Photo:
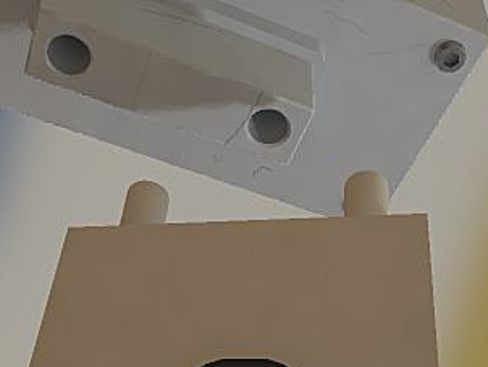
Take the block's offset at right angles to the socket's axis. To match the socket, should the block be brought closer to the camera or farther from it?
Closer
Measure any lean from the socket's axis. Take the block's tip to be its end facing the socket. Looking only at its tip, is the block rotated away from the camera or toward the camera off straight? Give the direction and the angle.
Toward the camera, 3°
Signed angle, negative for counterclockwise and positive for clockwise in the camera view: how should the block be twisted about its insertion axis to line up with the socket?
28°
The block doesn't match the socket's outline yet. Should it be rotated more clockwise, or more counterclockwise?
It should be rotated more clockwise.
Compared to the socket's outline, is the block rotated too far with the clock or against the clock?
against
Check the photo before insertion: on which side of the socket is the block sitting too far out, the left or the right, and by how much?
The right, 15 mm
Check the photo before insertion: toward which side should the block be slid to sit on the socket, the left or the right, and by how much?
The left, 15 mm
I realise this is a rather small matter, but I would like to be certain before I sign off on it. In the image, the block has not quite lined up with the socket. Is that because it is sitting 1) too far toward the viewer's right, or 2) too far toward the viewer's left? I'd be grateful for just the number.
1
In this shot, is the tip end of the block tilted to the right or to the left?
It's tilted to the right.
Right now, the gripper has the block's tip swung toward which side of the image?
Right
